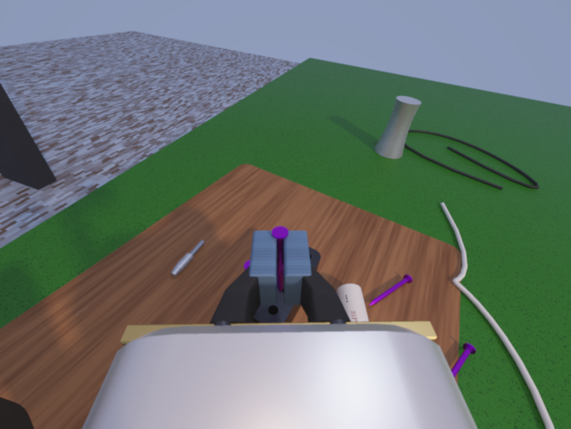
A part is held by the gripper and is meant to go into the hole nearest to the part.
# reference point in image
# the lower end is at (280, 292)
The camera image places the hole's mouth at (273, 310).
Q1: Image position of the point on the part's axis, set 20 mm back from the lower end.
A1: (280, 270)
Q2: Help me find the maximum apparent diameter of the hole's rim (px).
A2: 10 px
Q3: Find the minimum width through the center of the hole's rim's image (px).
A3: 10 px
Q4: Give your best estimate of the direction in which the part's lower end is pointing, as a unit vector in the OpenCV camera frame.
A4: [-0.01, 0.77, 0.64]
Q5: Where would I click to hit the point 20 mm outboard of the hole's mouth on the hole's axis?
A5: (275, 291)
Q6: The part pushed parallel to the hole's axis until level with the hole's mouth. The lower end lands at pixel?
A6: (278, 305)
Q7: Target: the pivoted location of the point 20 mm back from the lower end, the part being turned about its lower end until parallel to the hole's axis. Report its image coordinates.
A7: (283, 271)
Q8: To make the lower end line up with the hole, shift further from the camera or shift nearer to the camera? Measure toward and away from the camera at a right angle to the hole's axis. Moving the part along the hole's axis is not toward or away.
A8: nearer
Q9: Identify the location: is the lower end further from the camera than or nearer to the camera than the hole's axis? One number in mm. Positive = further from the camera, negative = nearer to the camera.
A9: 3.5
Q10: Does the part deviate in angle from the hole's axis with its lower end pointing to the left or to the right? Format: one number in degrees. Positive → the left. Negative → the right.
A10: -5
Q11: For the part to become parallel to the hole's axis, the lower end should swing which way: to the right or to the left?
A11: left
